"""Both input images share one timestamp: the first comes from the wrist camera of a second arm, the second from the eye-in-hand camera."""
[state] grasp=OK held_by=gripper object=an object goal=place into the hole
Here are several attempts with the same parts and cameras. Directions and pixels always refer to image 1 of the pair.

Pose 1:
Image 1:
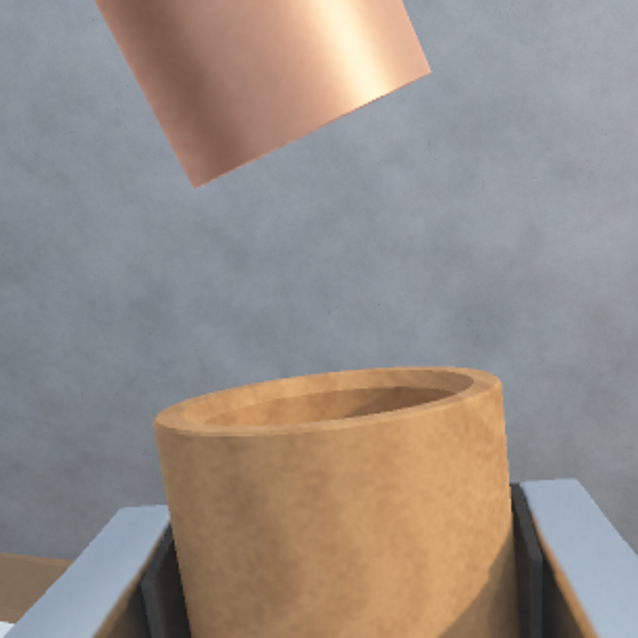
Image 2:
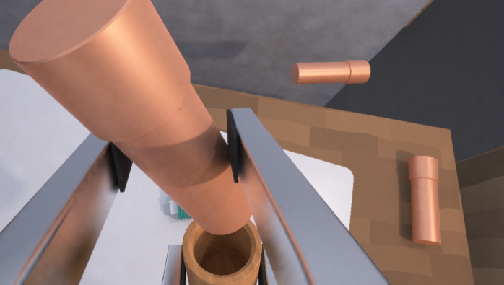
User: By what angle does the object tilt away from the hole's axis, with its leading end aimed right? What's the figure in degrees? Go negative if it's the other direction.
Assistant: 20

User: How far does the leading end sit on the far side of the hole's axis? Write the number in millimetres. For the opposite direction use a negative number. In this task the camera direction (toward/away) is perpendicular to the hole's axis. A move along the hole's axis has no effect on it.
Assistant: 5.5

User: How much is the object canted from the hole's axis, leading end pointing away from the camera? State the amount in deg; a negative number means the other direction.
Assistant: 5

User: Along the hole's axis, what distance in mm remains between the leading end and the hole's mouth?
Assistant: 31.0 mm

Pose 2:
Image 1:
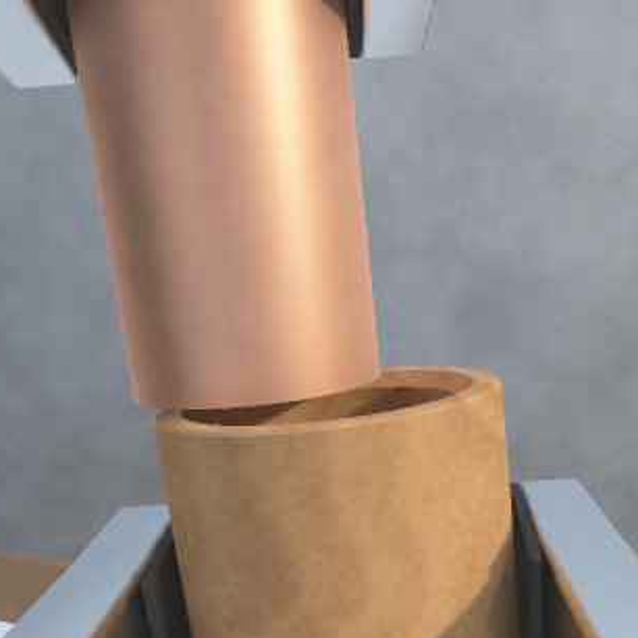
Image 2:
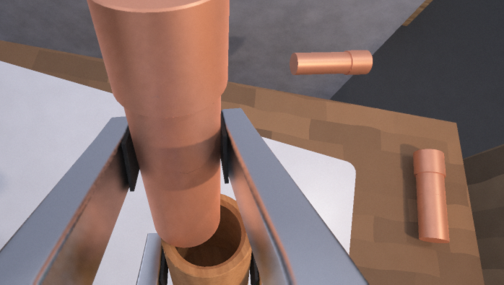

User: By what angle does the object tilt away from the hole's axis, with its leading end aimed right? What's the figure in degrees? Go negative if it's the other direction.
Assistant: -1

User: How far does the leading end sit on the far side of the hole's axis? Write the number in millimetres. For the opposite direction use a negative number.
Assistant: 8.4

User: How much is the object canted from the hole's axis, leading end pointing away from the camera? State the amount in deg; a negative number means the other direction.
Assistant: 1

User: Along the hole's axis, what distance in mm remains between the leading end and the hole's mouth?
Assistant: 1.0 mm

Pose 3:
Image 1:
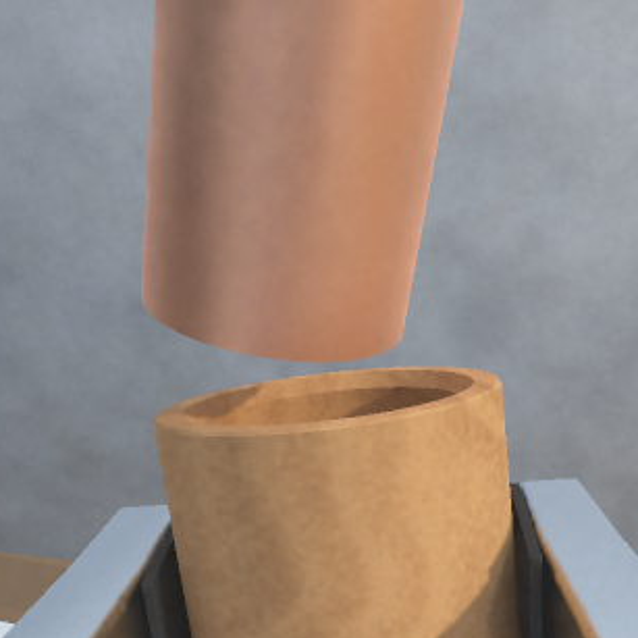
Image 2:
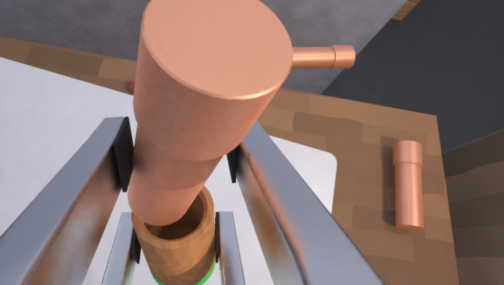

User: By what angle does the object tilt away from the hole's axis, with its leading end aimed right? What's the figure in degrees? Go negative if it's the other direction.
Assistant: -14

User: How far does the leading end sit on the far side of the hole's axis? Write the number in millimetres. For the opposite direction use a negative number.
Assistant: 2.8

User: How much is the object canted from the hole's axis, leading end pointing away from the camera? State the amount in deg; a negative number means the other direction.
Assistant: 16

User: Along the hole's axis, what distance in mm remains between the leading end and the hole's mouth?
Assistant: 10.7 mm
